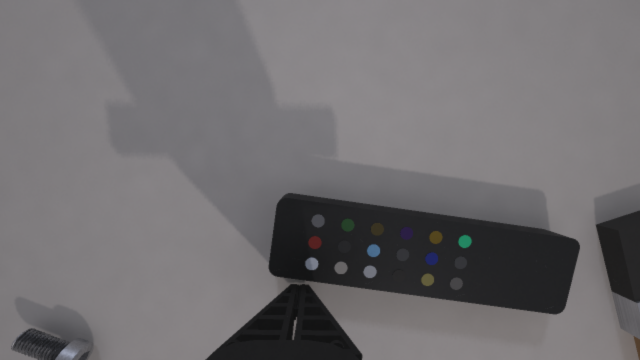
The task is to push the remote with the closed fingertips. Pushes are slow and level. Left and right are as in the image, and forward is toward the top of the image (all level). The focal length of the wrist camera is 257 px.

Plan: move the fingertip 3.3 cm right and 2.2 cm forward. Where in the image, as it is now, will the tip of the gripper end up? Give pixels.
(354, 253)

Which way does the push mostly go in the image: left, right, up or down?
right

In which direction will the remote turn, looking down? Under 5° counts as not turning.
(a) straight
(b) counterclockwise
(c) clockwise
c

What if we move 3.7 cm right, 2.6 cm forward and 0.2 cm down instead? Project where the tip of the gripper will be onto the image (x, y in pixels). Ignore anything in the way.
(360, 245)
